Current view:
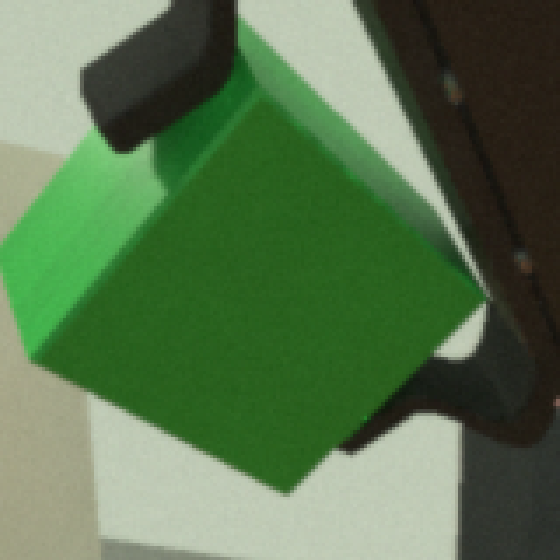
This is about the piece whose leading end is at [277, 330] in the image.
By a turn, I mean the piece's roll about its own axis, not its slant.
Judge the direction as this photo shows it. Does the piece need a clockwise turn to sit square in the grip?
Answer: yes
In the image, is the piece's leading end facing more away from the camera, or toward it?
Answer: toward
